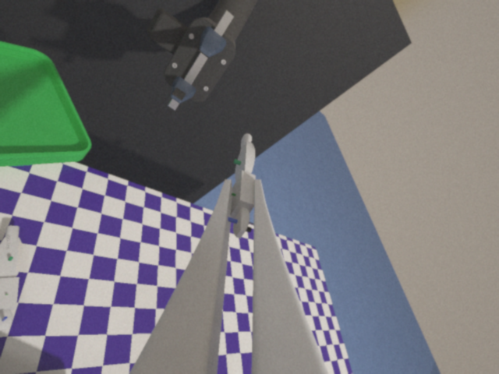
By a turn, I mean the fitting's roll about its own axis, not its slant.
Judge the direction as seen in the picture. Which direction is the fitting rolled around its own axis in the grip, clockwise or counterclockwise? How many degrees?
Clockwise, 26°
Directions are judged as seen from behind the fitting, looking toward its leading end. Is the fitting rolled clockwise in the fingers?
Yes
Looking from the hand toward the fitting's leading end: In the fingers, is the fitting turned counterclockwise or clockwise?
Clockwise
